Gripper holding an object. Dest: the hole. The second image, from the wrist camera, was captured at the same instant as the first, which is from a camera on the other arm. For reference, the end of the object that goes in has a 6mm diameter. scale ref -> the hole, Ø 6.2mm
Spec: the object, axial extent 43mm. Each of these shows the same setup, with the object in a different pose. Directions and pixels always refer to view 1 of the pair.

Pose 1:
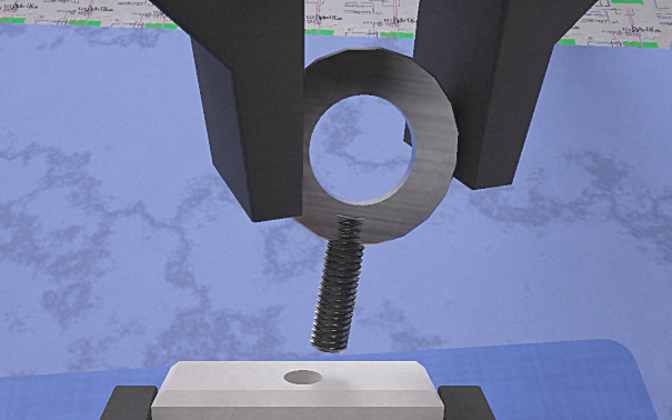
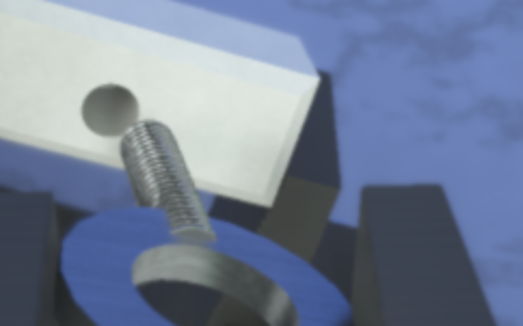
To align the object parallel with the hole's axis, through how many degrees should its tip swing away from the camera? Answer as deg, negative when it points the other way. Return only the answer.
-2
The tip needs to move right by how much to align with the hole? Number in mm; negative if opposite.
-3.9
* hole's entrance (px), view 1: (303, 377)

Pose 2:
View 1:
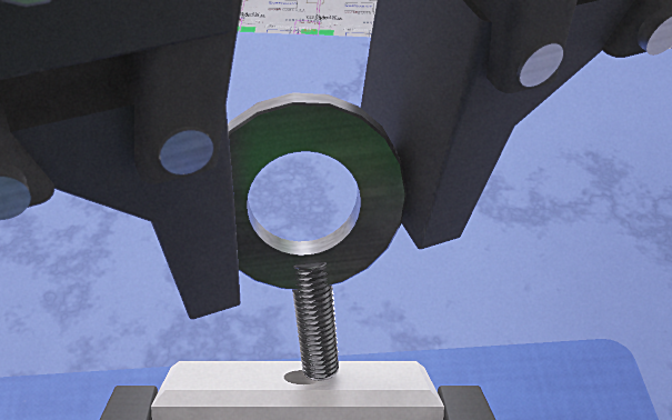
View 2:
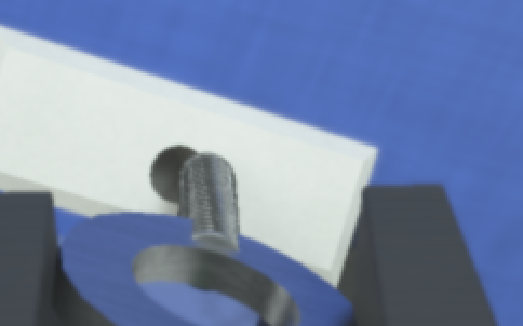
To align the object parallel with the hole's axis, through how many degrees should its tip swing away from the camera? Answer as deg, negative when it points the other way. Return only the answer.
-20
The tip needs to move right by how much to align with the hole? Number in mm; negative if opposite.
-2.8
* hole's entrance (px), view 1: (303, 377)

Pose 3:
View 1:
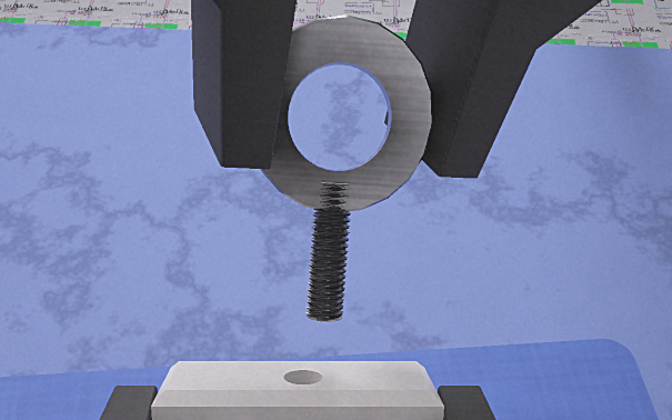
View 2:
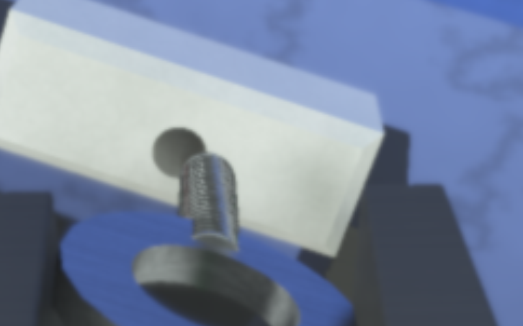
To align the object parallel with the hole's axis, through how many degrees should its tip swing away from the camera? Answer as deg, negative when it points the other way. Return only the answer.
1
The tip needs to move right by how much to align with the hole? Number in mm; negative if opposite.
-3.2
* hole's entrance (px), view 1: (303, 377)
